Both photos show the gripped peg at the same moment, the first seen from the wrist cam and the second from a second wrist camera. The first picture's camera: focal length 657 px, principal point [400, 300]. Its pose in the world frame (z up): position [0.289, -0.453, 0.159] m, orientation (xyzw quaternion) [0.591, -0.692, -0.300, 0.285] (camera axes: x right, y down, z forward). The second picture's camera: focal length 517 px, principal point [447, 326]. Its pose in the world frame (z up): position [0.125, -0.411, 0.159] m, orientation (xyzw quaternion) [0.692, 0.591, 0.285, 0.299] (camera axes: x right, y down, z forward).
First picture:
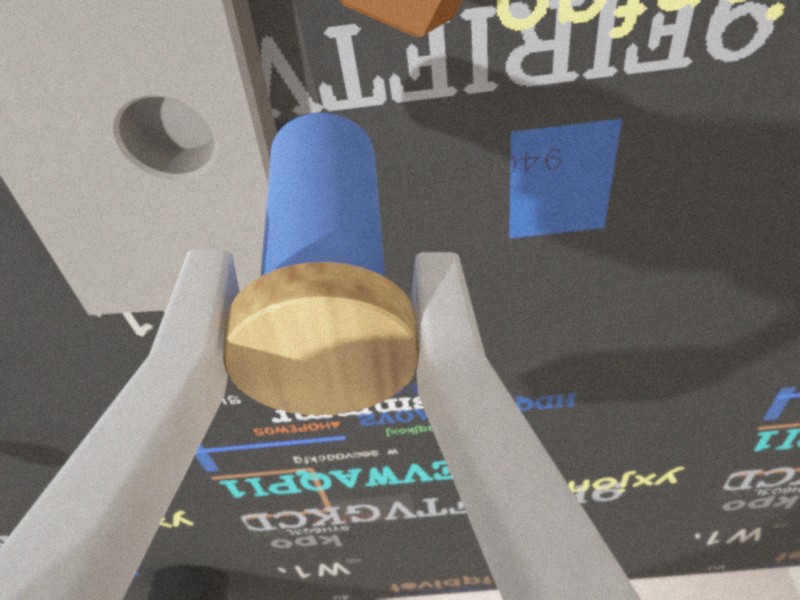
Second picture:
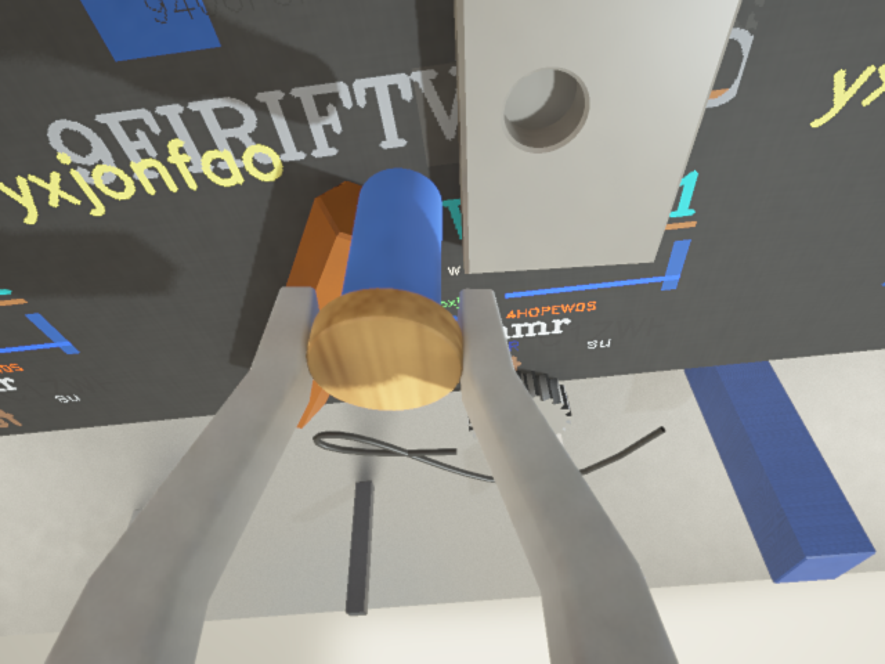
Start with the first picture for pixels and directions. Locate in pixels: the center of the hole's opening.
[166, 140]
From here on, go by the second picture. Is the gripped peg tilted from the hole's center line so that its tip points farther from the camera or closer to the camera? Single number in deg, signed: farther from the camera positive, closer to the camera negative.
0
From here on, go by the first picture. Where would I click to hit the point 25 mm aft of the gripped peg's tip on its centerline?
[323, 230]
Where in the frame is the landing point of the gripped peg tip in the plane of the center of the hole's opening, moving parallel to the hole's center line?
[326, 93]
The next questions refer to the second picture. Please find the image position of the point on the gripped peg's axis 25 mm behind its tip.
[395, 262]
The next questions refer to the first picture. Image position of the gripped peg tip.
[323, 152]
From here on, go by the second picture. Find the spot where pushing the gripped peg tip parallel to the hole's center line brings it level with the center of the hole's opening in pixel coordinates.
[402, 154]
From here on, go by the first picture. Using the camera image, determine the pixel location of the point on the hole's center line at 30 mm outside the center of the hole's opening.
[140, 220]
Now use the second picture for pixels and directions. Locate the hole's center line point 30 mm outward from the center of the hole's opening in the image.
[564, 171]
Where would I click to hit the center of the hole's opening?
[544, 112]
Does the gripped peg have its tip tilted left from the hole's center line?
no
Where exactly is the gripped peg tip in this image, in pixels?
[401, 200]
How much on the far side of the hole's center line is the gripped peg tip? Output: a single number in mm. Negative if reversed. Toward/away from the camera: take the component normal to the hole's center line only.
+5
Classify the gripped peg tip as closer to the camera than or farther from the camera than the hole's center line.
farther
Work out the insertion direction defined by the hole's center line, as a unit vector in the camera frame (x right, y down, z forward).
[-0.04, -0.75, 0.66]
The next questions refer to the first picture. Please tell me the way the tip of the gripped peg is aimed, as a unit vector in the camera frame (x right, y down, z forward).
[-0.08, -0.75, 0.66]
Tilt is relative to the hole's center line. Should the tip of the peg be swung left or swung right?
It should be swung right.
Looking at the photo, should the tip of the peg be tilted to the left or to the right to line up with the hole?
To the right.
